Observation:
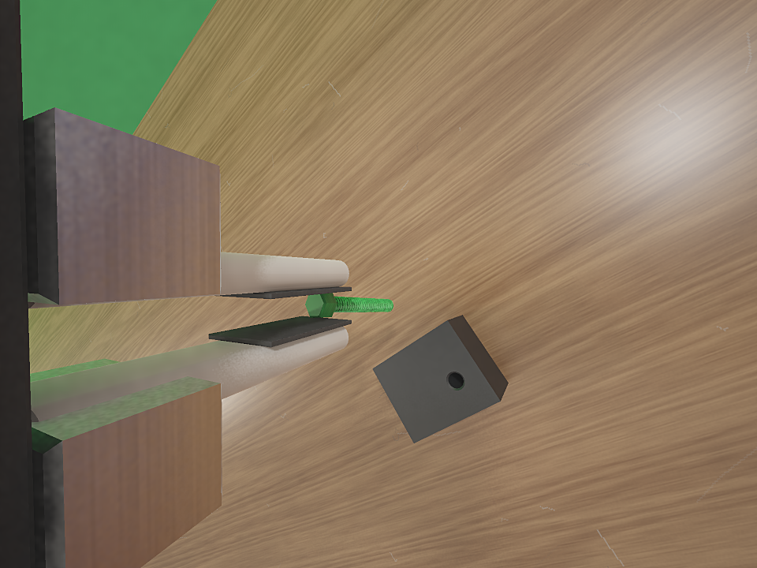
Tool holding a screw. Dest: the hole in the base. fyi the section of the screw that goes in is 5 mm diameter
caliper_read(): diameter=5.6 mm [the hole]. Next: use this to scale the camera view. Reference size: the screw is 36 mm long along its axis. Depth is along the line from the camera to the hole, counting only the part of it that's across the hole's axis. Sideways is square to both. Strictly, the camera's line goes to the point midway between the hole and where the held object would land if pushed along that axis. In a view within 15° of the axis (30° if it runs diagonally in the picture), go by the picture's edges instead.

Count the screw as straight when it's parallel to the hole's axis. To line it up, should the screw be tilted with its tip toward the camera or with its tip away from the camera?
Tilt it 7° with its tip away from the camera.

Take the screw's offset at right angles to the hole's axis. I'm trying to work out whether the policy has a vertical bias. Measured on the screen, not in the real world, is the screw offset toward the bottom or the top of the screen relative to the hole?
Top

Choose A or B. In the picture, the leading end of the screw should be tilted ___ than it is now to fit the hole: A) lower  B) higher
B

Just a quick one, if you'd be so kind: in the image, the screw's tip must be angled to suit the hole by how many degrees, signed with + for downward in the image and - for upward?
-8°

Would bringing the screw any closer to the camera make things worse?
No

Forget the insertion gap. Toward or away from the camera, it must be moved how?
Toward the camera
